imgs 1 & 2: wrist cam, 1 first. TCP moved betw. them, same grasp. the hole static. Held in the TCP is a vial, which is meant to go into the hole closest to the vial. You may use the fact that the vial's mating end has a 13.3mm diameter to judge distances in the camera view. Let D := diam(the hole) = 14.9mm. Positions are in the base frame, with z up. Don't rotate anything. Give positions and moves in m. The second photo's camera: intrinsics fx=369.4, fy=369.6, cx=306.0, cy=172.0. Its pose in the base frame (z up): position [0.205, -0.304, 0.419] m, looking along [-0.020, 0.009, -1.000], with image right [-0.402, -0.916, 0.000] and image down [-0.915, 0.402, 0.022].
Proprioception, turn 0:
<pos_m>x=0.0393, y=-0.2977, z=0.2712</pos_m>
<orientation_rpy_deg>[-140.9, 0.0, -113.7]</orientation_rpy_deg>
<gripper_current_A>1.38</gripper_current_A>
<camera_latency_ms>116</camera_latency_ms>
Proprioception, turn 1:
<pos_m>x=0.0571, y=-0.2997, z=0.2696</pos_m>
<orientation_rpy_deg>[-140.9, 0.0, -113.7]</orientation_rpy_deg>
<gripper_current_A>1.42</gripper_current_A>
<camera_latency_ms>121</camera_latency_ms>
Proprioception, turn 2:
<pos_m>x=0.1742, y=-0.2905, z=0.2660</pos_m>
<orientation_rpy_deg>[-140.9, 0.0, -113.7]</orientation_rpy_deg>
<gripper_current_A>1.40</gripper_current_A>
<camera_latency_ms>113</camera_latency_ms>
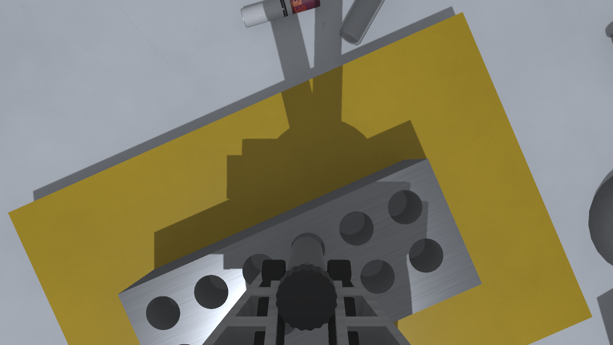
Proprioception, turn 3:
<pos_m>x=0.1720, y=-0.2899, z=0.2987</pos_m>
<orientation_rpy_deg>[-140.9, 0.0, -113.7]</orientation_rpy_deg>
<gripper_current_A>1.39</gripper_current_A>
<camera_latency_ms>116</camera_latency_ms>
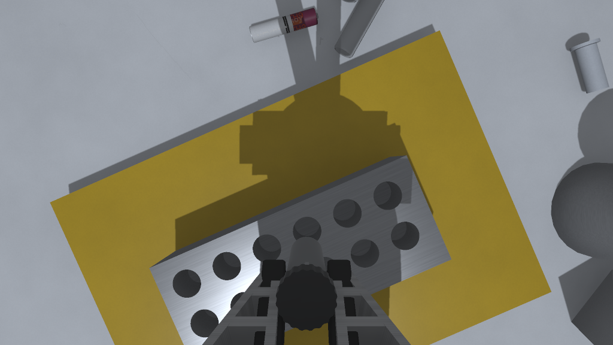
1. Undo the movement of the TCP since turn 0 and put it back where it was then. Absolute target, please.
x=0.0393, y=-0.2977, z=0.2712
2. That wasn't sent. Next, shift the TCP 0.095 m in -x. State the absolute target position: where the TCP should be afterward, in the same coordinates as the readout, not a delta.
x=0.0770, y=-0.2899, z=0.2987
